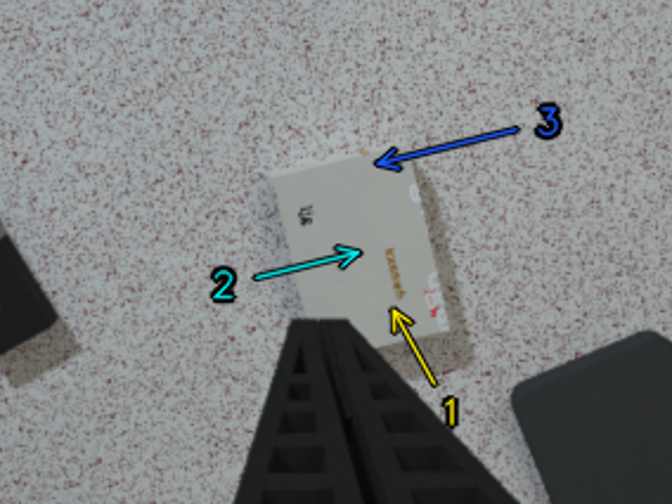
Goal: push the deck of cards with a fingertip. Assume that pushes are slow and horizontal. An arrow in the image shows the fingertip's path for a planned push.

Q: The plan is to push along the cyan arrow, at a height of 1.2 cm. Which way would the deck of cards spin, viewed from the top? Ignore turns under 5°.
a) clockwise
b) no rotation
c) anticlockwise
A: b
